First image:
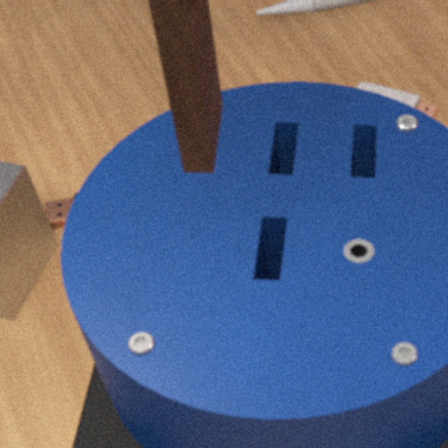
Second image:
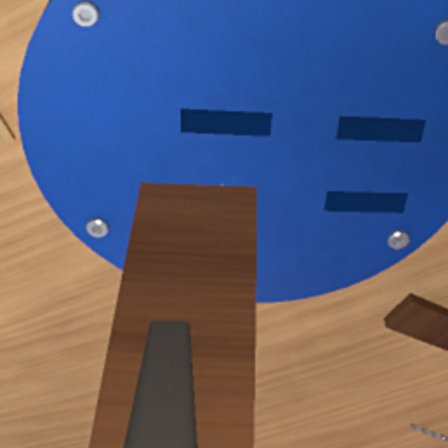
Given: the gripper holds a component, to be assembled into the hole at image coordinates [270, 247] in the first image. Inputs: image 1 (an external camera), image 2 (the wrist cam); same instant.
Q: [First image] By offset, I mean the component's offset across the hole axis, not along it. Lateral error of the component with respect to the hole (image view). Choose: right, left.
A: Left
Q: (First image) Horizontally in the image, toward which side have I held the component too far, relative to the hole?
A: The left.
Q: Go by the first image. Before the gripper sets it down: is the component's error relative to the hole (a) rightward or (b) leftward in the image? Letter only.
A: b
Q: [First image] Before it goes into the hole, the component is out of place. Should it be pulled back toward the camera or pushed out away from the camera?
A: Pushed out
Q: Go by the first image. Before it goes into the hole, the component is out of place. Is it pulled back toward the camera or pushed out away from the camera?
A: Pulled back
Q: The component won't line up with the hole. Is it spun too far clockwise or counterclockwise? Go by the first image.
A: It's spun 2.3° too far counterclockwise.
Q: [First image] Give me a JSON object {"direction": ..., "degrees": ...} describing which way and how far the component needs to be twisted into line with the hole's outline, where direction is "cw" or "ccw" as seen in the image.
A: {"direction": "cw", "degrees": 2.3}
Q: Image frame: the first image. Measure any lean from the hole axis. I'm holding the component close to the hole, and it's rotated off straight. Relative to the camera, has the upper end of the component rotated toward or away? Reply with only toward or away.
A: toward
